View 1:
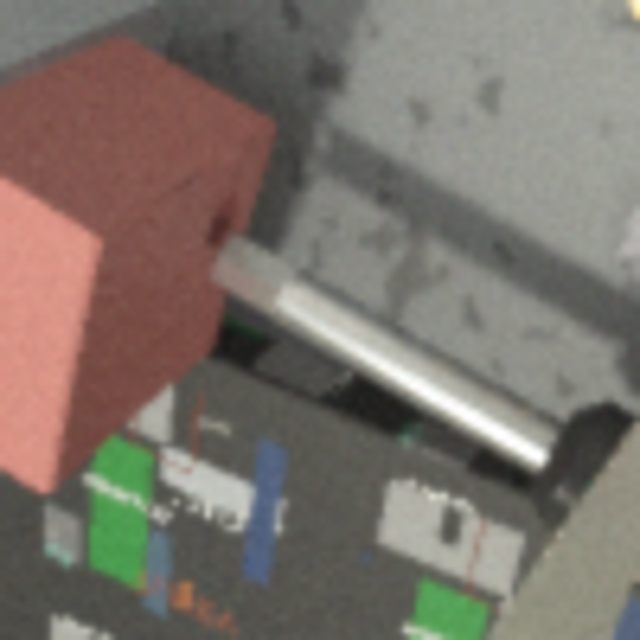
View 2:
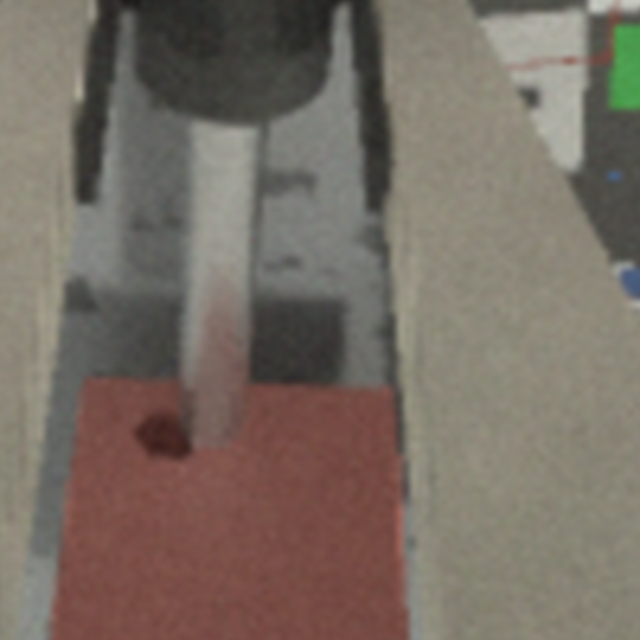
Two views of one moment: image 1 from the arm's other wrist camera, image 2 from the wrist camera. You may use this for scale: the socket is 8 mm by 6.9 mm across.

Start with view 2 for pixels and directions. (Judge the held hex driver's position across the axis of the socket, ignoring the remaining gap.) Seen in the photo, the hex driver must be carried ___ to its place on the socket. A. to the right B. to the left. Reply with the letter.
B
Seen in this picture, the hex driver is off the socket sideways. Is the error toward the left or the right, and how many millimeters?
Toward the right, 4.5 mm
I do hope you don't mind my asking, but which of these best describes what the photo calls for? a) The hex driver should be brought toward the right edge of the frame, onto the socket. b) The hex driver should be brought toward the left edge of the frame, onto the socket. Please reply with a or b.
b
